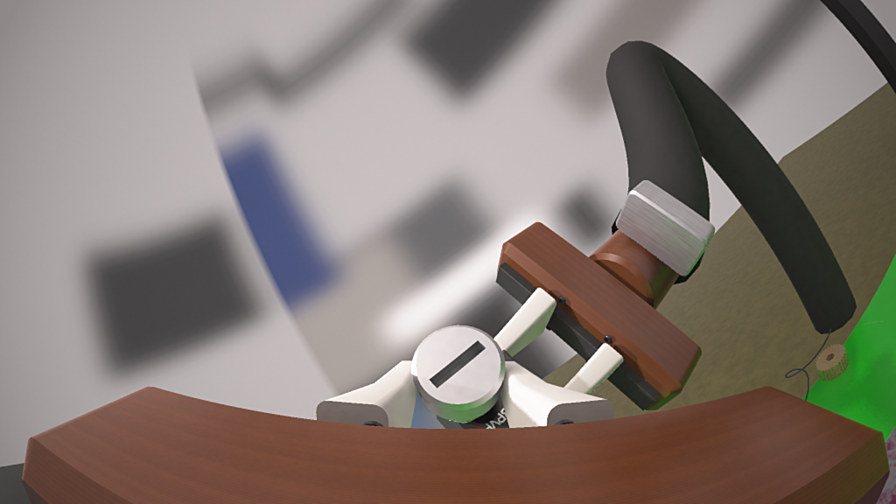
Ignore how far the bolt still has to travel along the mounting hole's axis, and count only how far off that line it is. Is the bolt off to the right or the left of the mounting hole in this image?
The left
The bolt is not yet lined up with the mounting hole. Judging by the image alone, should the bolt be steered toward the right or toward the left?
Toward the right
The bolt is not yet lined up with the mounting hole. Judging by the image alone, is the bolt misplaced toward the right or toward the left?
Toward the left
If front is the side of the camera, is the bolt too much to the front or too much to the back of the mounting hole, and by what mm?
Too much to the front, 2.8 mm.
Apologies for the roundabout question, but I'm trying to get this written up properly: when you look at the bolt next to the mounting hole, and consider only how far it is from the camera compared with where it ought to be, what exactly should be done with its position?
Move it farther from the camera
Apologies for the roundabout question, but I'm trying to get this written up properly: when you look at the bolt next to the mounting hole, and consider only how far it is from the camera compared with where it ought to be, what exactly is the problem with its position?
It's too close to the camera
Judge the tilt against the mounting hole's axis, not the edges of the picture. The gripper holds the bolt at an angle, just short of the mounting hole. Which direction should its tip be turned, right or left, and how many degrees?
Left, 4 degrees
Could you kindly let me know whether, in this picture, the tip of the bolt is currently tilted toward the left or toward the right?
The tip is tilted toward the right.
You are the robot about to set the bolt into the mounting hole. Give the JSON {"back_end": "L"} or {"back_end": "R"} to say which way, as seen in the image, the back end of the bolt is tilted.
{"back_end": "L"}
